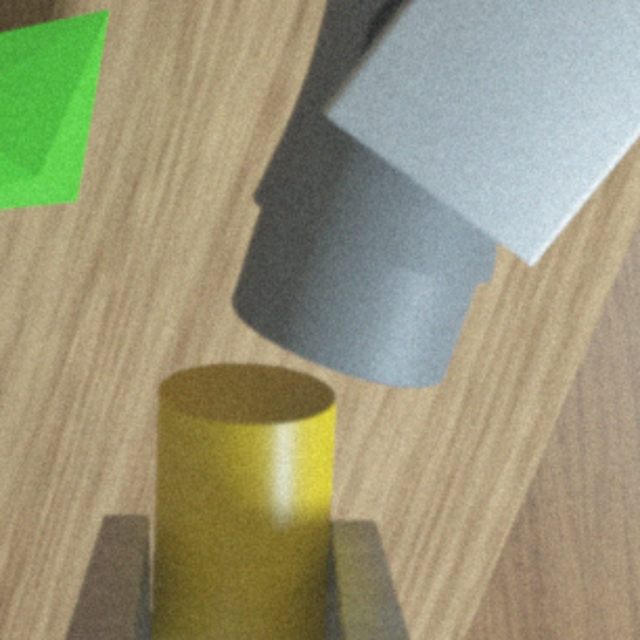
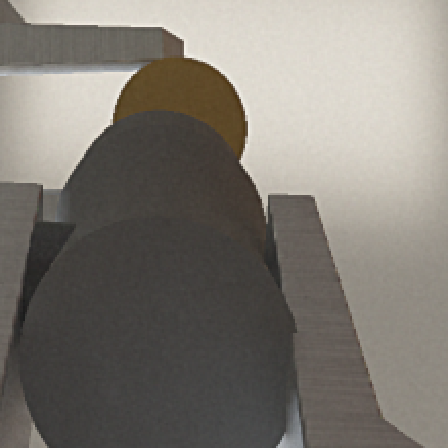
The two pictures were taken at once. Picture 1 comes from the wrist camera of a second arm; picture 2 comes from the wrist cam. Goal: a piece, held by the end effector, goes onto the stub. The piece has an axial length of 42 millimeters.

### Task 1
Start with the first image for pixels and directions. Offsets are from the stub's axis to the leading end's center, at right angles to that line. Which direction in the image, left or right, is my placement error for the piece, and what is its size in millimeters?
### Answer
Right, 9.3 mm
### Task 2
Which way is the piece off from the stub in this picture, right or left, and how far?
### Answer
Right, 9.3 mm
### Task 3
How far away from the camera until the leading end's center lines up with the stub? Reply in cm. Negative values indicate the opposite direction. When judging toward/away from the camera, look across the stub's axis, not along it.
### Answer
0.25
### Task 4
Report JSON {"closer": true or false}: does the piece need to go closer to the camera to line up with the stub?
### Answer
{"closer": false}
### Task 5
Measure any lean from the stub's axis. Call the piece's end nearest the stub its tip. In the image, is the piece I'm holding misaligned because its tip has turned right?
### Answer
No
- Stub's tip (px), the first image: (246, 391)
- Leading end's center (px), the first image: (335, 337)
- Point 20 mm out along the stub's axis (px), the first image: (253, 211)
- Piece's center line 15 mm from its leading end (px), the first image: (380, 204)
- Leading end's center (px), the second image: (160, 199)
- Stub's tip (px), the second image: (179, 126)
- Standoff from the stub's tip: 0.74 cm
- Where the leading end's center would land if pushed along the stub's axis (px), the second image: (160, 195)
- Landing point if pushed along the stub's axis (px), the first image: (332, 405)
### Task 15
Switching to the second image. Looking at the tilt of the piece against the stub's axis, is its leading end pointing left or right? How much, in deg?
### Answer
Right, 1°
